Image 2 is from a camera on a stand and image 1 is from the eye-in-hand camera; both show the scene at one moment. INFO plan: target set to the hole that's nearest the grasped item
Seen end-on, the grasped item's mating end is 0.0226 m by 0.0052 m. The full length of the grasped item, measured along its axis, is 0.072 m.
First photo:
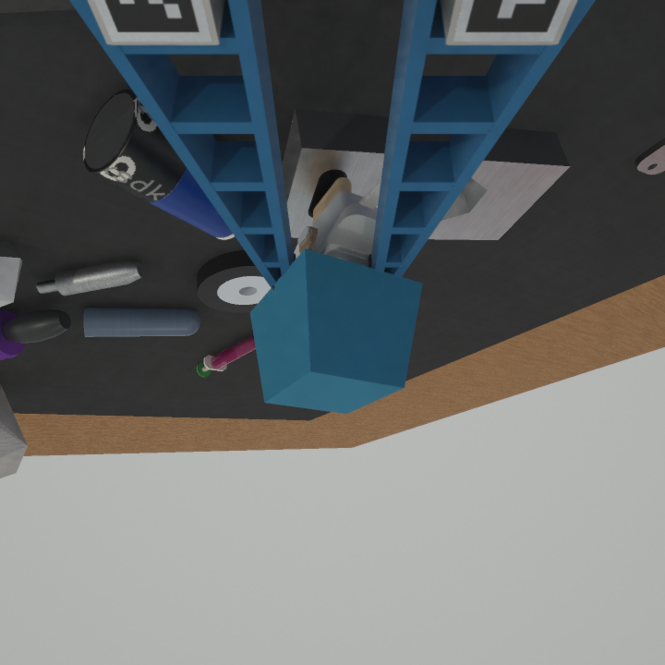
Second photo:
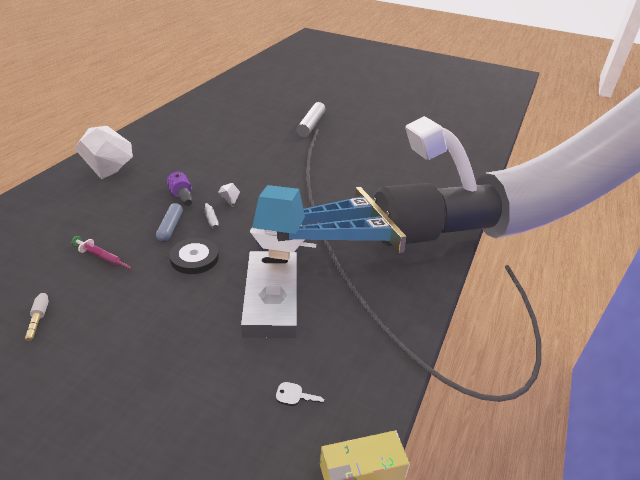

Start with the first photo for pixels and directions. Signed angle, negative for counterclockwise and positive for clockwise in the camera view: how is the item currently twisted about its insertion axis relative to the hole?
14°
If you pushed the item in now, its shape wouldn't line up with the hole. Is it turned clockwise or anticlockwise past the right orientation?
It's turned clockwise past it.
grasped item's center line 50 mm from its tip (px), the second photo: (279, 213)
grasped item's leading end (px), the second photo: (279, 257)
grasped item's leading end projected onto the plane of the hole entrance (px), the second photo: (279, 260)
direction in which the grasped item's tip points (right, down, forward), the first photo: [0.00, -0.91, 0.41]
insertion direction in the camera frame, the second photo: [-0.05, 0.79, 0.61]
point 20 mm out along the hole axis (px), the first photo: (335, 242)
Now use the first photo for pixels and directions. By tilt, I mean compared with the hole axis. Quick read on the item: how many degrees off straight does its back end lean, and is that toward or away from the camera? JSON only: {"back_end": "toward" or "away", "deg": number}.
{"back_end": "toward", "deg": 3}
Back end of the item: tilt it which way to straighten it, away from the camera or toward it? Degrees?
Away from the camera, 3°
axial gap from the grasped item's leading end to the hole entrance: 4 mm
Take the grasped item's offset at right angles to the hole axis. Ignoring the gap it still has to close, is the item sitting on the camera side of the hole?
Yes
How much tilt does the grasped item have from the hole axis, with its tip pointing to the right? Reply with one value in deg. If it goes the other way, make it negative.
9
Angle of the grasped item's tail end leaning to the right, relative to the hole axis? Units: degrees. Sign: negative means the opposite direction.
-9
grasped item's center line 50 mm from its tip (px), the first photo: (331, 325)
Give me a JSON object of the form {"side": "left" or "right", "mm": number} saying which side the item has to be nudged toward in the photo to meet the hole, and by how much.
{"side": "left", "mm": 2}
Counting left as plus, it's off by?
-2 mm
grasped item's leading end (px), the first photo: (331, 196)
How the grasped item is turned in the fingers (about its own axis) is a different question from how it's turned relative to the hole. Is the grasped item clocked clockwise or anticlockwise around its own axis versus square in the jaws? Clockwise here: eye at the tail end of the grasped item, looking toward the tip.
clockwise
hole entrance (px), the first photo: (326, 195)
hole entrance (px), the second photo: (274, 260)
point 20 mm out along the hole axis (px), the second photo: (274, 245)
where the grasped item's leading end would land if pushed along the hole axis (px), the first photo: (329, 187)
